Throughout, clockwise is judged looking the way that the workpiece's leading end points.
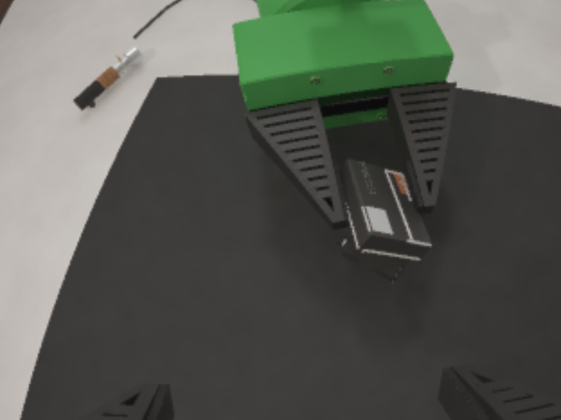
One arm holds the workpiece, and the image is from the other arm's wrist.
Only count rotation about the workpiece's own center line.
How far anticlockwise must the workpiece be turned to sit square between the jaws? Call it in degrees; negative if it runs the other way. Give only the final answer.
-30
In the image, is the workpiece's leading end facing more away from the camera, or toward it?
toward
